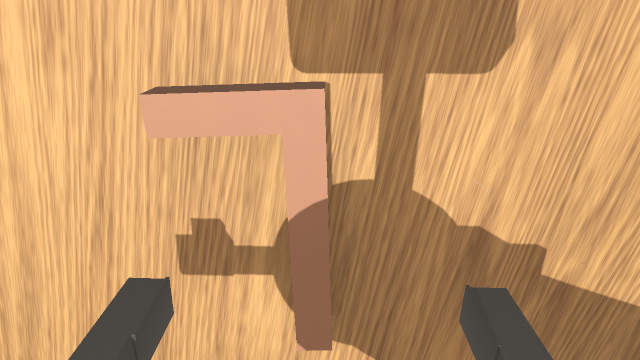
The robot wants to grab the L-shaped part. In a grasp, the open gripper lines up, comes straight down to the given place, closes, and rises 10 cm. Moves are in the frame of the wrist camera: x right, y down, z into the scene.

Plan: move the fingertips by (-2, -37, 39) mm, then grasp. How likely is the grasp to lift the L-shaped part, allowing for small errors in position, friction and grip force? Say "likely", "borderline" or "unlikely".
likely

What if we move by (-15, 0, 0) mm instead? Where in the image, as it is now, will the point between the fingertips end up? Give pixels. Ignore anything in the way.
(276, 299)

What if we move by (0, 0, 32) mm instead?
(317, 278)

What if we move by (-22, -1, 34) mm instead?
(268, 274)

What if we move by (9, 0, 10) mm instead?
(341, 291)

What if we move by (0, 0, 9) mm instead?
(317, 292)

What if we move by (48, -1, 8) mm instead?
(445, 291)
